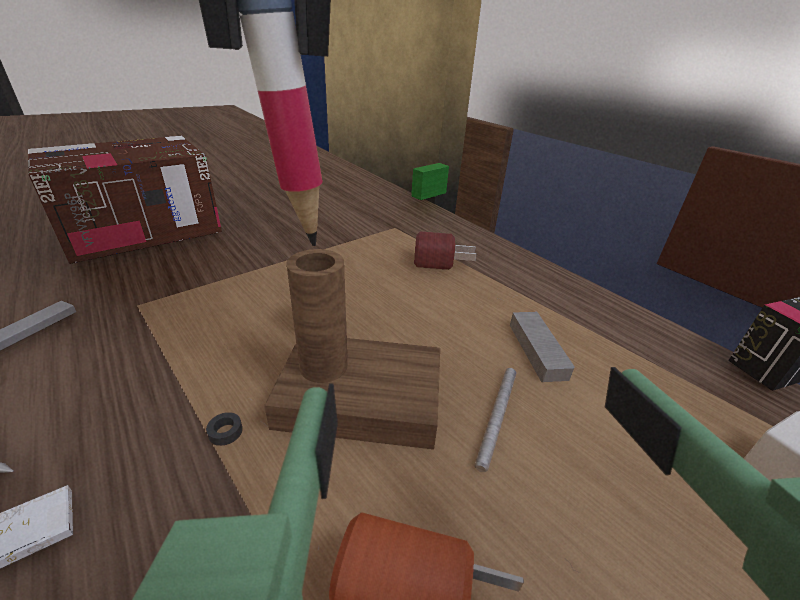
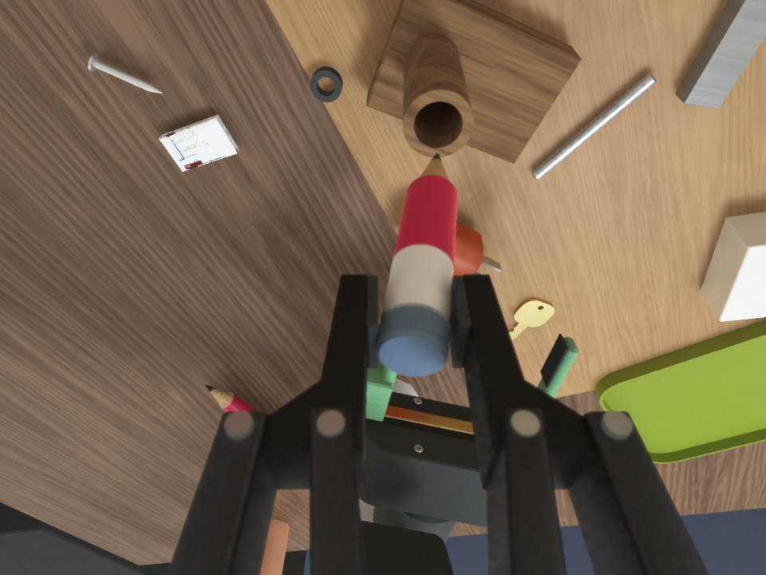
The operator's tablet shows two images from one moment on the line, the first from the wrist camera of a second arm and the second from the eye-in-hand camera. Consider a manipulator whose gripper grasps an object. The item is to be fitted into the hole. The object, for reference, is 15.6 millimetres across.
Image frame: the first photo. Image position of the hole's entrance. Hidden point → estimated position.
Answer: (315, 261)
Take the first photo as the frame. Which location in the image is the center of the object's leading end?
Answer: (314, 245)
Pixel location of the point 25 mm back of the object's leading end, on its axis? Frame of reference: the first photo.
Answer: (301, 185)
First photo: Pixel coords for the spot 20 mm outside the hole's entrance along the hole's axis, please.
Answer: (312, 218)
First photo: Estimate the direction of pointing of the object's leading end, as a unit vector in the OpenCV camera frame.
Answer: [0.06, 0.81, 0.58]
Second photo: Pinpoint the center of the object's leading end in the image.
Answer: (437, 155)
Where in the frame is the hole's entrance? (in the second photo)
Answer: (438, 125)
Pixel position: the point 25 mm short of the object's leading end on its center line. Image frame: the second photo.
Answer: (431, 196)
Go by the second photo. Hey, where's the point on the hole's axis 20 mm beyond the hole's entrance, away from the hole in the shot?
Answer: (441, 154)
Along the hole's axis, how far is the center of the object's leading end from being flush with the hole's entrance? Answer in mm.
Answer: 11 mm
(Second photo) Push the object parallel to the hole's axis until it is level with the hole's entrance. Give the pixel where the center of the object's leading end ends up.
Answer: (435, 140)
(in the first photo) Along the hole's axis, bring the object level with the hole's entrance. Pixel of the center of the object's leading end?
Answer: (315, 268)
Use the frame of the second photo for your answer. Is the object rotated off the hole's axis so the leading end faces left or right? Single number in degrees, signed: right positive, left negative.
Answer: 6
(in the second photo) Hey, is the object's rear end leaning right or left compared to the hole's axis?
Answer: Left
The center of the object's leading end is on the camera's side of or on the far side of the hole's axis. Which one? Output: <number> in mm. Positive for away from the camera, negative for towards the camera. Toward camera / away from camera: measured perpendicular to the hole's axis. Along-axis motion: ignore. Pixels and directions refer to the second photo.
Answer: 5
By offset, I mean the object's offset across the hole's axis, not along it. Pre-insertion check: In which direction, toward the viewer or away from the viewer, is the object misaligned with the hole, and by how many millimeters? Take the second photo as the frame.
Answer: Away from the viewer, 5 mm
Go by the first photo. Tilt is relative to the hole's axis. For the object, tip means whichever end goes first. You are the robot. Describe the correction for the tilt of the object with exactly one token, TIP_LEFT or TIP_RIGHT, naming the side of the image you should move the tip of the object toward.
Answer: TIP_LEFT
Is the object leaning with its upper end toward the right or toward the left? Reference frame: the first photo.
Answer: Its upper end is leaning toward the left.
